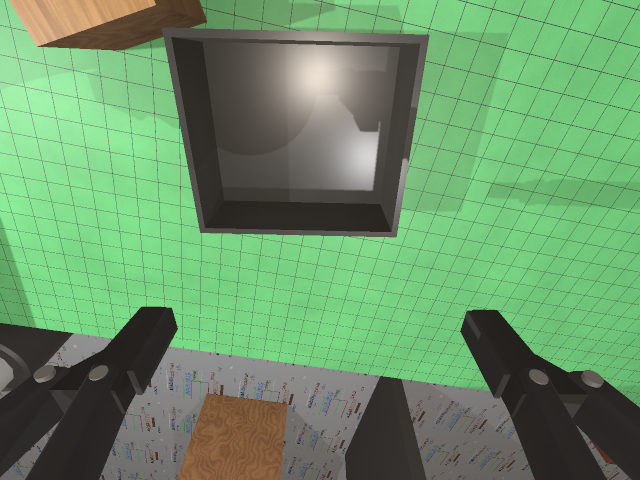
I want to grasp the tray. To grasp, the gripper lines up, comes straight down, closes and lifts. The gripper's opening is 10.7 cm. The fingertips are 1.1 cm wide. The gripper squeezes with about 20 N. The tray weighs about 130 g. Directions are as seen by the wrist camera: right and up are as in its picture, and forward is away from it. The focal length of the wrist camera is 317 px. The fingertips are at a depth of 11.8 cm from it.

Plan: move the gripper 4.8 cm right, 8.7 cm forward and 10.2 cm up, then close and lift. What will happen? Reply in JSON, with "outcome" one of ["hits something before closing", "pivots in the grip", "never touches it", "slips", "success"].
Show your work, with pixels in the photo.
Open fingertips: (310, 126) and (476, 128)
Their height above the table: 3.1 cm
Way in: clear.
The fingers overlap it by 2.1 cm from their tips.
Width at the pads: 0.3 cm
Once gripped, the pads press on it head-on.
Weight: about 130 g
Center of mass: (300, 137), 6.7 cm horizontally from the middle of where it's gripped
The pads can hold that.
Answer: {"outcome": "success"}

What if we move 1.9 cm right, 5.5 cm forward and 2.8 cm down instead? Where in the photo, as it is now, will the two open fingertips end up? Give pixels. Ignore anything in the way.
(255, 344) and (452, 346)

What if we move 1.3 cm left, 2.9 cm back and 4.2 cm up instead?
(83, 192) and (464, 195)
